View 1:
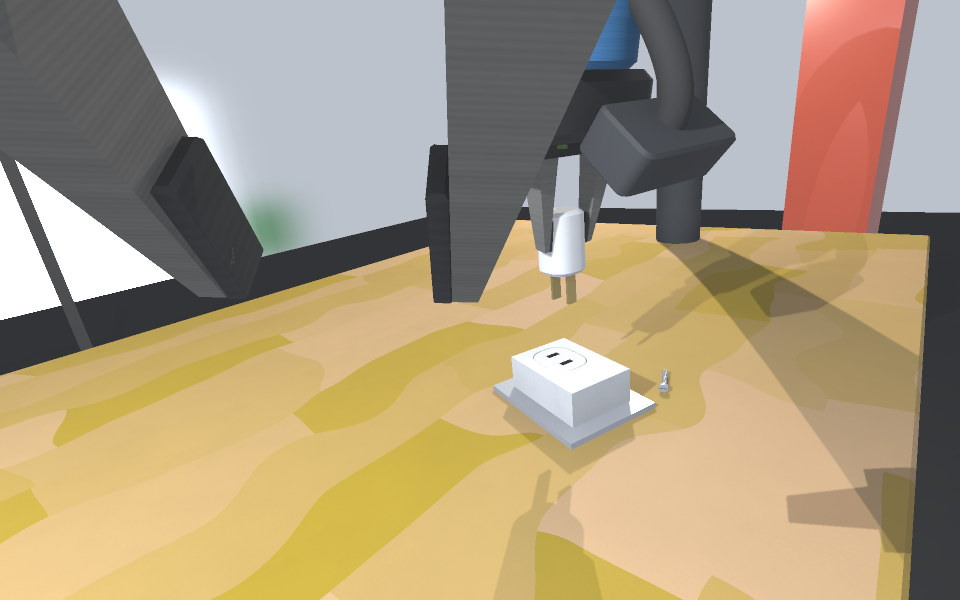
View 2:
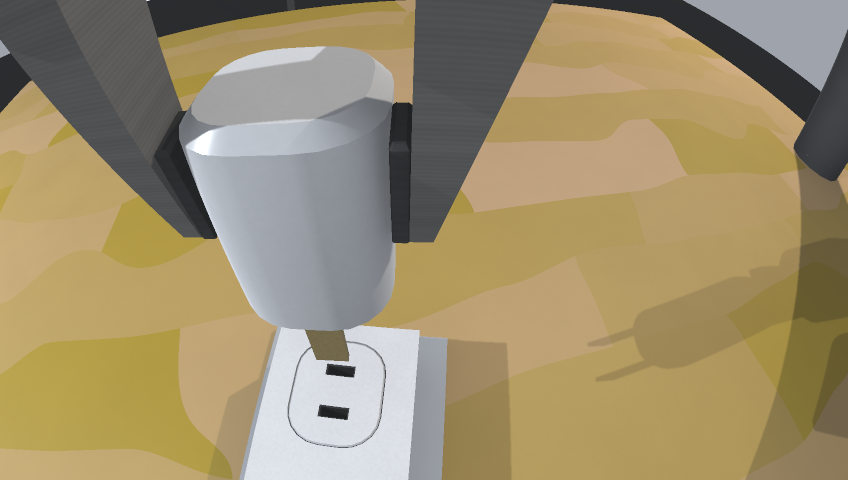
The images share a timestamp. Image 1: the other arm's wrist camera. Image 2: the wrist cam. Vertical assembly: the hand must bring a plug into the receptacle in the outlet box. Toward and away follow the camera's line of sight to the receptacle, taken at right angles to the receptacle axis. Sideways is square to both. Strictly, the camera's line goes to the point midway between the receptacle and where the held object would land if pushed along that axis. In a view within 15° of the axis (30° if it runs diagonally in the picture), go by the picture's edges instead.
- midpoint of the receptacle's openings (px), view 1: [559, 358]
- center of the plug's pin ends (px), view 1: [563, 300]
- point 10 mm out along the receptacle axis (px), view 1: [558, 343]
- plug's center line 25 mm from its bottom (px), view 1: [561, 259]
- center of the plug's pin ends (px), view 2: [336, 329]
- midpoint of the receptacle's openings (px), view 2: [337, 391]
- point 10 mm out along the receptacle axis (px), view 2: [331, 376]
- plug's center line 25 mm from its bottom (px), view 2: [316, 247]
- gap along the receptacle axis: 36 mm
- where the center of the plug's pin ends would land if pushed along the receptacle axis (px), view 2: [354, 395]
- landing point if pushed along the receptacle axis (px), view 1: [566, 356]
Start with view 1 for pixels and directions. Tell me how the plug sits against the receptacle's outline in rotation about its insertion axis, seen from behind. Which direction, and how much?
Counterclockwise, 4 degrees
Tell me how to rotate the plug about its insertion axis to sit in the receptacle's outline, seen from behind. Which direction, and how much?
Clockwise, 4 degrees
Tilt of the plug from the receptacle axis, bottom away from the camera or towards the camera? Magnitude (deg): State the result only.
0 degrees
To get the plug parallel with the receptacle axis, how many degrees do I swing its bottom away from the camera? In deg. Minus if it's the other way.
0
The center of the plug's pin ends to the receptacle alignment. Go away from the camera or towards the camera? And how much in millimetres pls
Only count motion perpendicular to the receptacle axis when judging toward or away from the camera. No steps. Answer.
3 mm towards
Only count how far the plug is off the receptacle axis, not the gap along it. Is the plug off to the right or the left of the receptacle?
It's off to the right.
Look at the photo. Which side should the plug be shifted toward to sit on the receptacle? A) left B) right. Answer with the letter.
A
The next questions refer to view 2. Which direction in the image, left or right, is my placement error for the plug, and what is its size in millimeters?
Right, 4 mm
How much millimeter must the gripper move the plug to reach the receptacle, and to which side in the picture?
4 mm to the left
